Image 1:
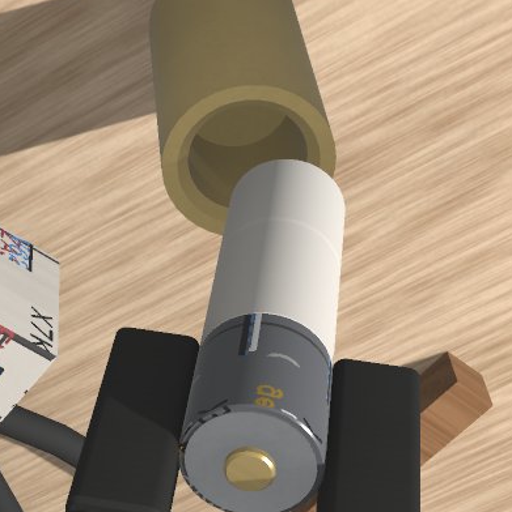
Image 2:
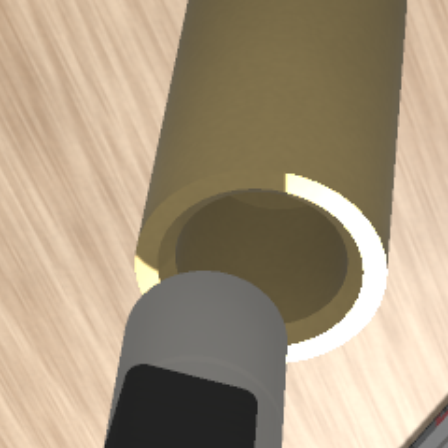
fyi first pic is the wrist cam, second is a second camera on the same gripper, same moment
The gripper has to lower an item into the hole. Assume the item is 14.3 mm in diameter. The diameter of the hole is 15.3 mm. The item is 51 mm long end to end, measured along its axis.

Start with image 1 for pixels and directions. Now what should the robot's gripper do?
Swing the item's tail end 10.3° to the right and 3.1° further from the camera, pivoting on its leading end. Shift the item 3.6 mm to the left and 4.3 mm nearer to the camera. Then guide it straight in.
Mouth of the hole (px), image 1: [248, 164]
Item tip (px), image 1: [287, 208]
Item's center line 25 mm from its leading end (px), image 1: [271, 320]
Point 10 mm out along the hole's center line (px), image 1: [256, 204]
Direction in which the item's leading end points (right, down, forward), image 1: [0.18, -0.55, 0.81]
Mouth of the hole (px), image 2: [259, 270]
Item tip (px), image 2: [205, 339]
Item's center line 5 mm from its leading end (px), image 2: [202, 369]
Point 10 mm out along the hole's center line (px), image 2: [248, 345]
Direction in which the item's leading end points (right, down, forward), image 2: [0.18, -0.55, 0.81]
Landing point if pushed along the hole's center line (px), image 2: [211, 300]
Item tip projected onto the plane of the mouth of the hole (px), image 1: [282, 186]
